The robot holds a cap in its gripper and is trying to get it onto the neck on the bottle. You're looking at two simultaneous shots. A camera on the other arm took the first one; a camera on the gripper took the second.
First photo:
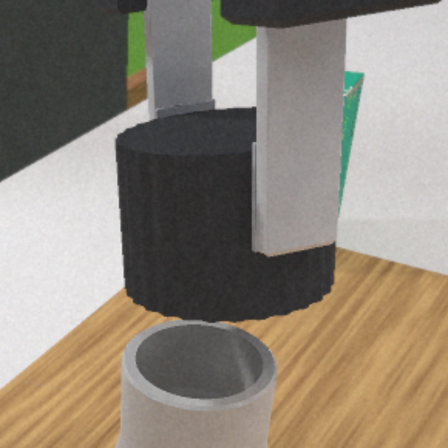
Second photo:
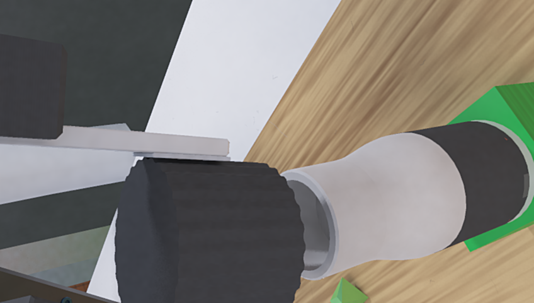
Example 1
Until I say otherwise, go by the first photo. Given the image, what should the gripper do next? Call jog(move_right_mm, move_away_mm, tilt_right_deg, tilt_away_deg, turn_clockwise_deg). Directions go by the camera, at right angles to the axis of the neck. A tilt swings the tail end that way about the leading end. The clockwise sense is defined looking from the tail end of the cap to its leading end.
jog(-3.3, -2.4, 6, -9, 0)
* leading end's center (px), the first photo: (225, 281)
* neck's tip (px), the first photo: (198, 359)
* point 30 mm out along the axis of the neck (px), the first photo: (211, 197)
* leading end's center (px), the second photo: (256, 240)
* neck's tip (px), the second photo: (298, 225)
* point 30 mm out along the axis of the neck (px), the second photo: (178, 259)
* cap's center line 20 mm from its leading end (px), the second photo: (164, 245)
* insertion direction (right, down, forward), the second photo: [0.82, -0.13, 0.56]
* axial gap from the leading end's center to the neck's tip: 14.3 mm
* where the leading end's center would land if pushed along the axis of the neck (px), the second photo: (309, 225)
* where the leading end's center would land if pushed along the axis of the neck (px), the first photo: (218, 353)
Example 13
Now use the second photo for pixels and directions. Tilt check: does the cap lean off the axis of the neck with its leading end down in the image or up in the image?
down
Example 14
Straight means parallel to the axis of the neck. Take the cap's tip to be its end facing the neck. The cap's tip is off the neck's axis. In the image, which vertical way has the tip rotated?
Down
